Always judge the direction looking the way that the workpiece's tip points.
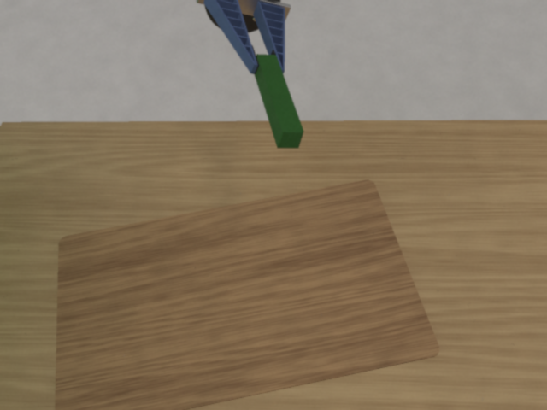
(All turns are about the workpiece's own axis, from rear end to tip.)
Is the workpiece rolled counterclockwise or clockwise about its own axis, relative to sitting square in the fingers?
clockwise
